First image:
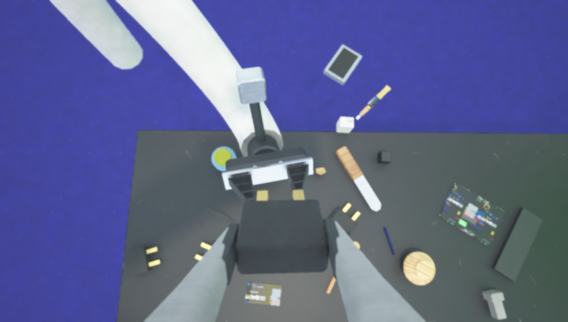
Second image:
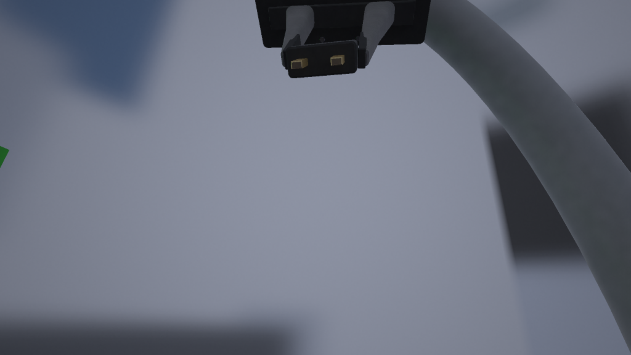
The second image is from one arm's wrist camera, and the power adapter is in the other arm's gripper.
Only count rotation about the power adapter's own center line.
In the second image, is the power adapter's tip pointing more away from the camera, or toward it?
Toward
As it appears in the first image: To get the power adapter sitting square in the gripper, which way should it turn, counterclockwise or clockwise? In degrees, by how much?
Counterclockwise, 4°
